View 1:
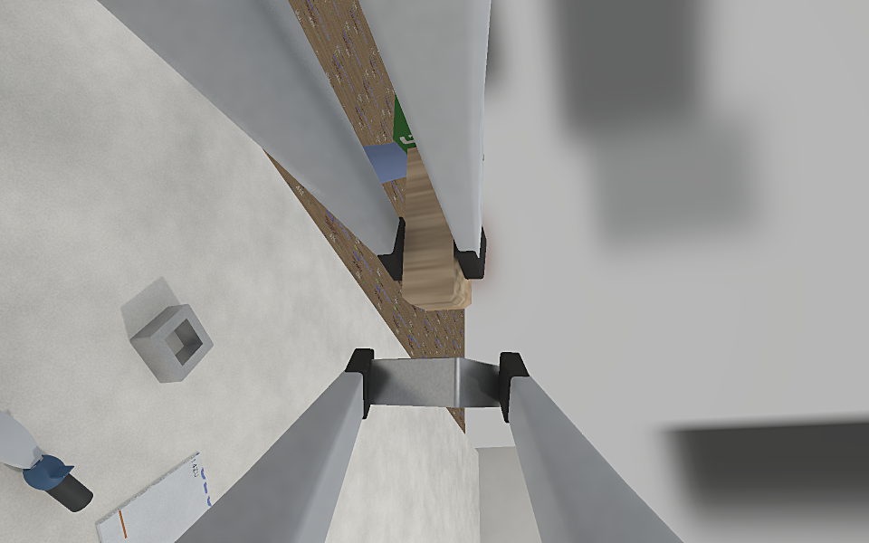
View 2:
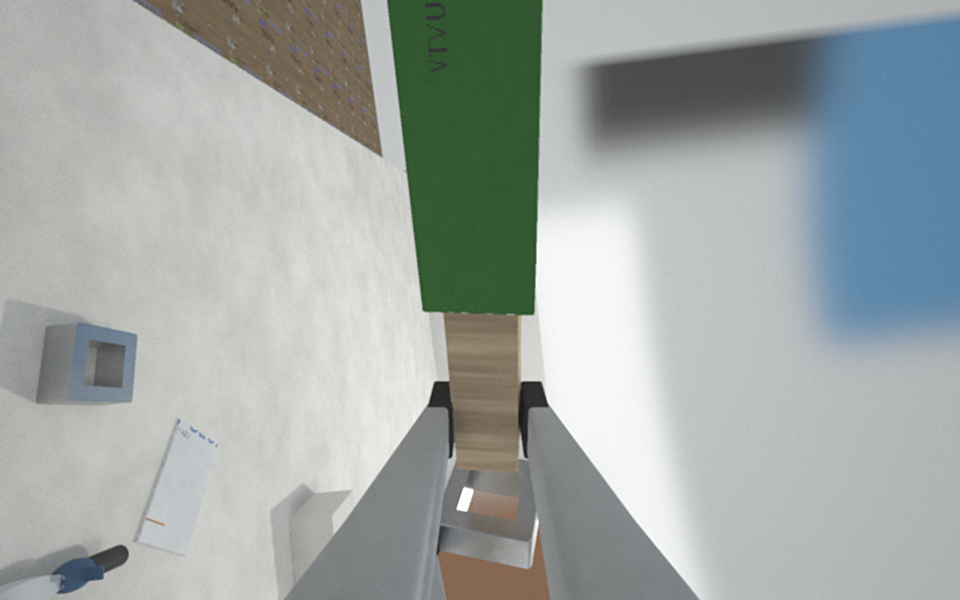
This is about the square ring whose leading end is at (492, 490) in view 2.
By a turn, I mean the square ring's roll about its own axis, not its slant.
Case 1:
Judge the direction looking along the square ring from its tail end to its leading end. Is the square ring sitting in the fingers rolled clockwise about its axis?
No
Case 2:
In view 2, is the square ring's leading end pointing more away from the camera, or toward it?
Toward
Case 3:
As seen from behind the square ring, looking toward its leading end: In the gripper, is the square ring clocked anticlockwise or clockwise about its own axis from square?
Anticlockwise
